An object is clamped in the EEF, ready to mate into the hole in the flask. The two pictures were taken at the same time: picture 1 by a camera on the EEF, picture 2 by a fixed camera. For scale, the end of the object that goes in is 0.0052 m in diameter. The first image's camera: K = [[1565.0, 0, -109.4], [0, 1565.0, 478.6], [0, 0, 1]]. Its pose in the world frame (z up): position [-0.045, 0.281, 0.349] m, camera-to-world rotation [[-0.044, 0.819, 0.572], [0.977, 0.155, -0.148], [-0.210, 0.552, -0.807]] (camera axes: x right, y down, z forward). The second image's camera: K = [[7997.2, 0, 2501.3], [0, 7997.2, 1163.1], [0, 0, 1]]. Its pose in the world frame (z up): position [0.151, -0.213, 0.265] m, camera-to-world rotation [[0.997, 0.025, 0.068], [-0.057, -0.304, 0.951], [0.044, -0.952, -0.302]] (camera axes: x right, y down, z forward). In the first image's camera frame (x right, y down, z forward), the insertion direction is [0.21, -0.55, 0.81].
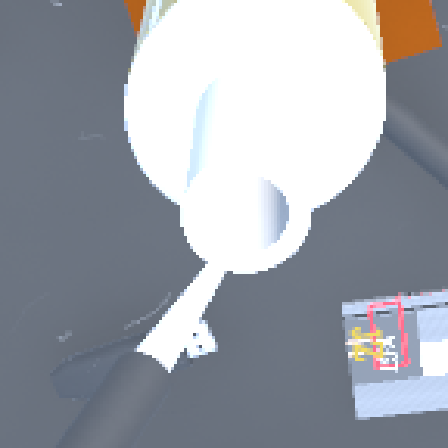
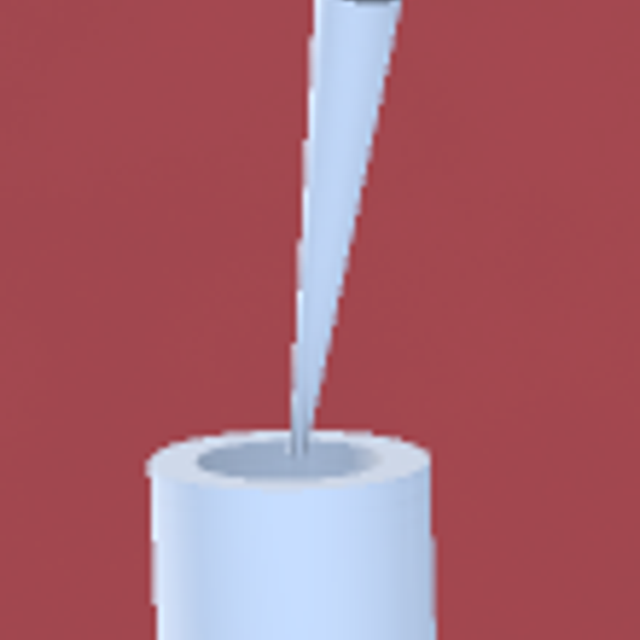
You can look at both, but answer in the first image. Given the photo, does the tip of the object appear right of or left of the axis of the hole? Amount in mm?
right, 1 mm
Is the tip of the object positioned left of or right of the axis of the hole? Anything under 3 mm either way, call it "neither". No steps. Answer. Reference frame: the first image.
neither
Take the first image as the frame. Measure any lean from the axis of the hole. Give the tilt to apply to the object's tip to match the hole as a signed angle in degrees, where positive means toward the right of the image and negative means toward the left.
-19.0°
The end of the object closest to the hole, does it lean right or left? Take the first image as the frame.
It leans right.
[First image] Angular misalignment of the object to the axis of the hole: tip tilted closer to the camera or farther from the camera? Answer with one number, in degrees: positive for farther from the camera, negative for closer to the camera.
-10.4
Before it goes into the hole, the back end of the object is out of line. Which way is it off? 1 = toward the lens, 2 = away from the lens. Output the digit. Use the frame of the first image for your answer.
2
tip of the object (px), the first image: x=249, y=219
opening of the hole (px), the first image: x=245, y=214
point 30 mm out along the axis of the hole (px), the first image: x=238, y=319
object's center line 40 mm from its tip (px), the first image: x=127, y=398
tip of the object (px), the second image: x=297, y=452
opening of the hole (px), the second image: x=289, y=459
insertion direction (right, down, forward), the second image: [-0.04, 0.95, 0.30]
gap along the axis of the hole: 0 mm
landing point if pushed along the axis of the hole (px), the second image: x=297, y=458
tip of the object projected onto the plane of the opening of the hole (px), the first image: x=249, y=218
